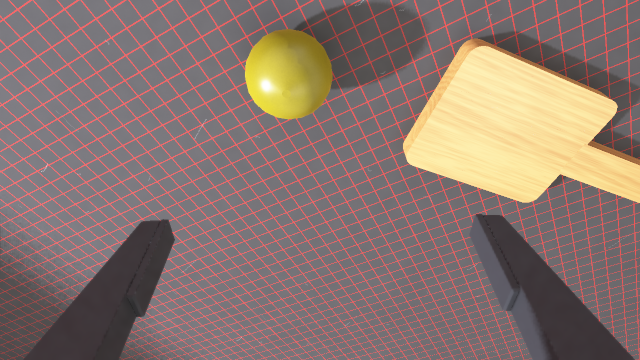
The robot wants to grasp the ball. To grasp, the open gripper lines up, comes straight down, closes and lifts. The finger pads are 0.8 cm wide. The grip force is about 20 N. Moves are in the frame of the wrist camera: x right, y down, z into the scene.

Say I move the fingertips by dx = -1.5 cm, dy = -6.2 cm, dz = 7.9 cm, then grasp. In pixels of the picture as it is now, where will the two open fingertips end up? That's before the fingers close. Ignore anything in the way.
(201, 83) and (378, 80)

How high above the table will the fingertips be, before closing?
5.4 cm

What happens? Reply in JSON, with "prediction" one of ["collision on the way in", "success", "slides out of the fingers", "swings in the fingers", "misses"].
{"prediction": "misses"}
